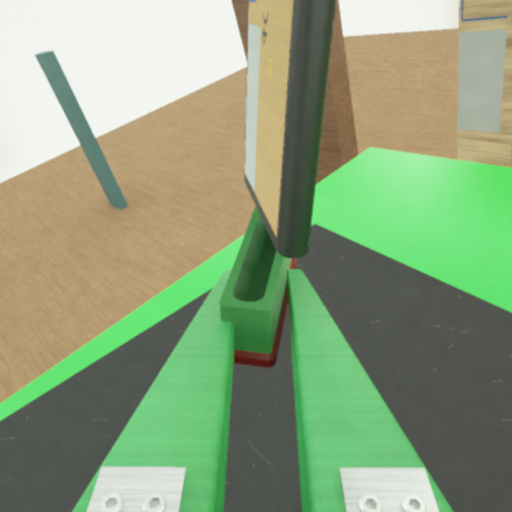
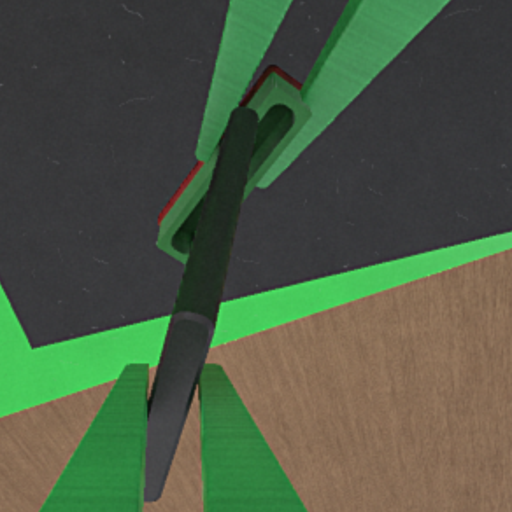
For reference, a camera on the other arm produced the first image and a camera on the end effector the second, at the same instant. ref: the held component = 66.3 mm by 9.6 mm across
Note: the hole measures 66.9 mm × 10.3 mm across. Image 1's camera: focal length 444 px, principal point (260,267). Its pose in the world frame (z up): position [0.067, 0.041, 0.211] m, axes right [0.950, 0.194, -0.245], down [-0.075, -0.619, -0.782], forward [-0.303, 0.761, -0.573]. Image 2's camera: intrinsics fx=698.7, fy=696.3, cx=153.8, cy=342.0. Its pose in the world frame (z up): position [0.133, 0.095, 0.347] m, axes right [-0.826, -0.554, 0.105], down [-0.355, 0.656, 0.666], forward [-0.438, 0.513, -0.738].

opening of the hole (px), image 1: (265,239)
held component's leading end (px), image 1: (271,213)
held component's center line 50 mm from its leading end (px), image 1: (280,57)
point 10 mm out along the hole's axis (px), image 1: (264,216)
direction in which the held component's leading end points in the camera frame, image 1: [-0.04, 0.86, 0.52]
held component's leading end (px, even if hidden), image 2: (222,195)
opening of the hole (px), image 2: (229,184)
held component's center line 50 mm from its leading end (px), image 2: (201,276)
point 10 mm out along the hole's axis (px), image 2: (229,195)
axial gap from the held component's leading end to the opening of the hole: 10.8 mm
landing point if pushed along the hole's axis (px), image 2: (222,183)
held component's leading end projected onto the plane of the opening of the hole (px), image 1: (271,238)
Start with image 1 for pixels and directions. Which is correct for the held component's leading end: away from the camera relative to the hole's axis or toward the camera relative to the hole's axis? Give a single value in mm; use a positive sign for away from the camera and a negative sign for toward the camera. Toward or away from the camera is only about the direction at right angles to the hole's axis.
+1.0
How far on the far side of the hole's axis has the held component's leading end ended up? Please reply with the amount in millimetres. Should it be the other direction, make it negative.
+1.0
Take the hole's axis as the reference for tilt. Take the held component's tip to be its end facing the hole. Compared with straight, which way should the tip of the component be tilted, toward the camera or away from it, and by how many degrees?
Away from the camera, 8°
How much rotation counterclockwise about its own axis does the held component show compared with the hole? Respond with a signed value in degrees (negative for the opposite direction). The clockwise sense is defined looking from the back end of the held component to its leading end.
+22
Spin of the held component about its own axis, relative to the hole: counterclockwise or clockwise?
counterclockwise
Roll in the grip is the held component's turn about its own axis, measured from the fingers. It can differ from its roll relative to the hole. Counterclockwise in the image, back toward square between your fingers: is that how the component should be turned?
Yes
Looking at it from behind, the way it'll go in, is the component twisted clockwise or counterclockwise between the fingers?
clockwise
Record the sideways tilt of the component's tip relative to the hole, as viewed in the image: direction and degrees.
Left, 4°
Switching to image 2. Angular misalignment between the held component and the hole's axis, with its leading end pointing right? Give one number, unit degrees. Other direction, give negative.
+7
